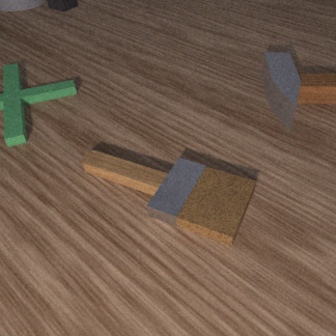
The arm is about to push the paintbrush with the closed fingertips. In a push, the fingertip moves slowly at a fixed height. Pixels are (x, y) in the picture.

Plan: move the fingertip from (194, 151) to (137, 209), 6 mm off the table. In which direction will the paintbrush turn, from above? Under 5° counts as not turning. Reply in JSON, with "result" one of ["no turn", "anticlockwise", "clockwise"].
{"result": "anticlockwise"}
